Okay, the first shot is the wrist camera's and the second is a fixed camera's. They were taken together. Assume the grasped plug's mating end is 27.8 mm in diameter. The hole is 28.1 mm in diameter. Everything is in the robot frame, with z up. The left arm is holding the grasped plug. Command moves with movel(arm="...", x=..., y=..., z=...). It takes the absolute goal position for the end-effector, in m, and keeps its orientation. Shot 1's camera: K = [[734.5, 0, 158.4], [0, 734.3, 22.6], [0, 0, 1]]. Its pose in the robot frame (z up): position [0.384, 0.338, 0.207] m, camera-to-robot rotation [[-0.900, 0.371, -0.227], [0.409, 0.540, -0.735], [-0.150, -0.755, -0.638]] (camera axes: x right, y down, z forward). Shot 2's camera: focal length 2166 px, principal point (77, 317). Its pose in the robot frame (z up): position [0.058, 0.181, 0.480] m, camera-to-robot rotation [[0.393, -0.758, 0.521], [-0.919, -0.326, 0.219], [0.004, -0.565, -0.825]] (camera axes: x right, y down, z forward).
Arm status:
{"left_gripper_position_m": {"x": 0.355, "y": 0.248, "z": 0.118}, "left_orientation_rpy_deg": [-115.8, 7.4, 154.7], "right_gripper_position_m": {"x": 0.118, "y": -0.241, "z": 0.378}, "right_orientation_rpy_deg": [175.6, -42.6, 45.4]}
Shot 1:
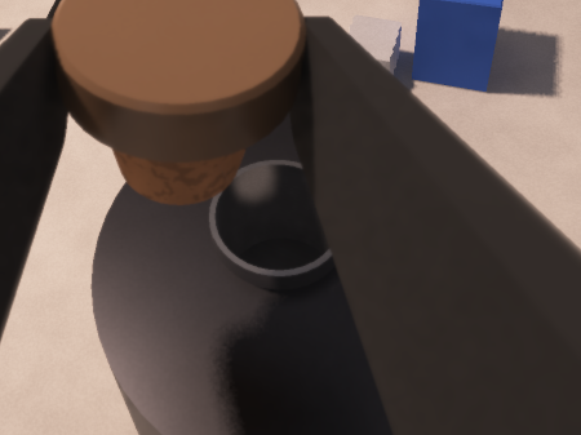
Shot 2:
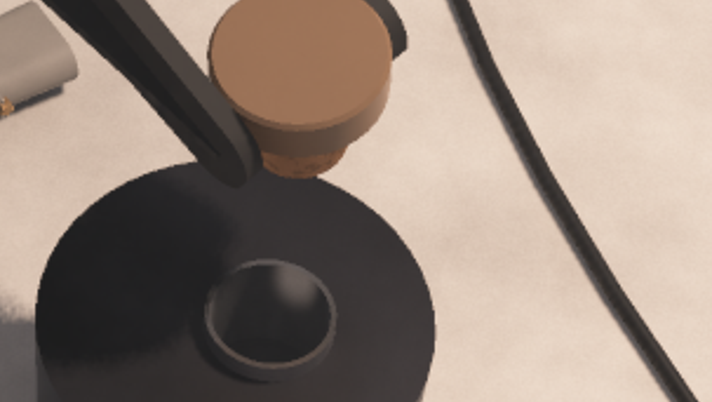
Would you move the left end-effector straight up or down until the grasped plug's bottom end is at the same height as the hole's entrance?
movel(arm="left", x=0.355, y=0.248, z=0.079)

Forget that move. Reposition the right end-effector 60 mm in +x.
movel(arm="right", x=0.178, y=-0.241, z=0.378)
